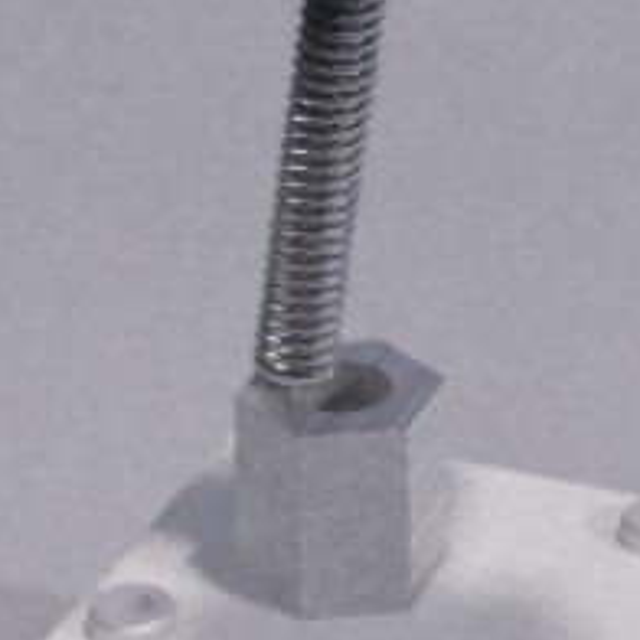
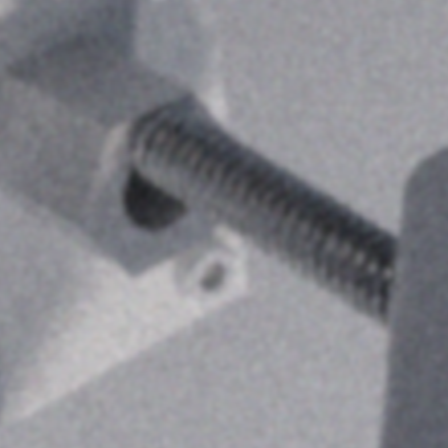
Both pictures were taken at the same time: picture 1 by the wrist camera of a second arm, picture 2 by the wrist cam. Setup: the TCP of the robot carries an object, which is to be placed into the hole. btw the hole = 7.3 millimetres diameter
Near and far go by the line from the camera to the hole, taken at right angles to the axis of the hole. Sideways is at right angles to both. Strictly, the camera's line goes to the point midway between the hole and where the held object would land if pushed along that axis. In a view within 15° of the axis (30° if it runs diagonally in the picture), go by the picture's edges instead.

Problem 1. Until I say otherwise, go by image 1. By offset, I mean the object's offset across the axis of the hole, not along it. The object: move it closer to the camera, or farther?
Closer

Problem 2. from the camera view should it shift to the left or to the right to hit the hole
to the right

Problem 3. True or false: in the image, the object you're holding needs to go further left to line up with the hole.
False

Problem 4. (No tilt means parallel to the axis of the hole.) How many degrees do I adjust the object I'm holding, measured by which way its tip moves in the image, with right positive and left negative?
8°
